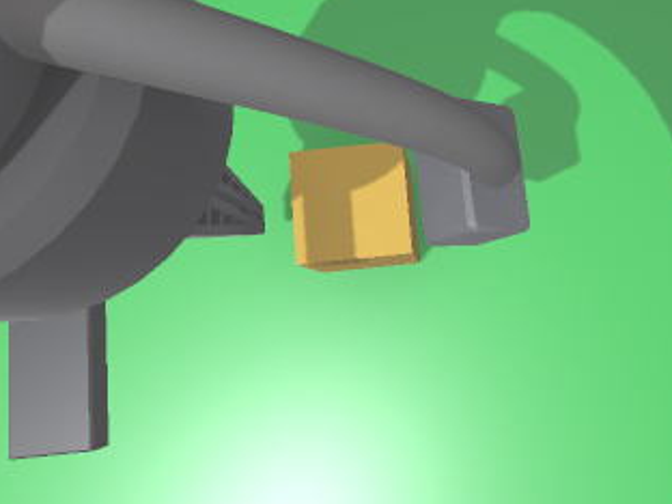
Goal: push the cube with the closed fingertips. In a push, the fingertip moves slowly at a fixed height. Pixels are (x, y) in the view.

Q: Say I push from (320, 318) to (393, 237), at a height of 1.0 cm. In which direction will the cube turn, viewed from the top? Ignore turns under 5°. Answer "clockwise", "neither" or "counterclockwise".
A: counterclockwise
